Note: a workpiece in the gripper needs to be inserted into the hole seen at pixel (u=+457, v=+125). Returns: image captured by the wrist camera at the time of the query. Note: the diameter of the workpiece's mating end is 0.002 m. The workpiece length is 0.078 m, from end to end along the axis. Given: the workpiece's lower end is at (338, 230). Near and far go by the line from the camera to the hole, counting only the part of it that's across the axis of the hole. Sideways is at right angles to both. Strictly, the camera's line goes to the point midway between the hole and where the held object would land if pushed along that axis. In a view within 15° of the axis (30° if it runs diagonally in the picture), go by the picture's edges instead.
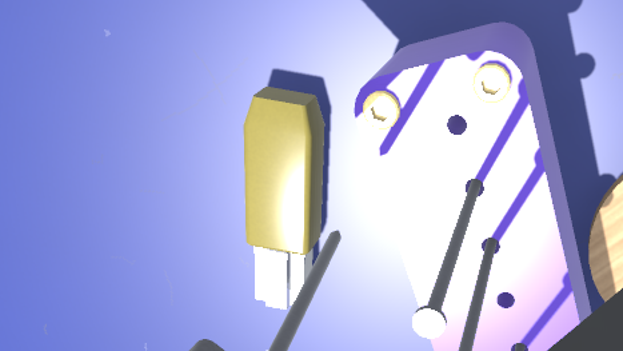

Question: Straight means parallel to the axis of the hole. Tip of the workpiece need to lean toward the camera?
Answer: Yes
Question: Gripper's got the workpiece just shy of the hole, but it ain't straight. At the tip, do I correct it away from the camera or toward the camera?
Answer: Toward
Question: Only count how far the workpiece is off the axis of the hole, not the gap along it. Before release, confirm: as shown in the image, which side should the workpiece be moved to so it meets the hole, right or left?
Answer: Right
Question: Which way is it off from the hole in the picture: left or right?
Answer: Left
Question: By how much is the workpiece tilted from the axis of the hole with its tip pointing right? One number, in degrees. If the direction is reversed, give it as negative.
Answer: -3
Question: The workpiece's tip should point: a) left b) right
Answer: b
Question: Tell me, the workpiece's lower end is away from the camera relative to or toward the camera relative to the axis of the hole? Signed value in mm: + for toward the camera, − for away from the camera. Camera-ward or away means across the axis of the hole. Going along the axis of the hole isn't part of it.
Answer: -20.4
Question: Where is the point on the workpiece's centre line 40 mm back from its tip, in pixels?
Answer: (283, 339)
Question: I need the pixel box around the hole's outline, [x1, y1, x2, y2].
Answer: [446, 114, 467, 135]
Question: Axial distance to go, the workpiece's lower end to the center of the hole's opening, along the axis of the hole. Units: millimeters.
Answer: 19.2 mm
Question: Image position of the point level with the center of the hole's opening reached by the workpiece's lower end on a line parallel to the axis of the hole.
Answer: (364, 190)
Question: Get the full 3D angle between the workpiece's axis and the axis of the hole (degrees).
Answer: 7°
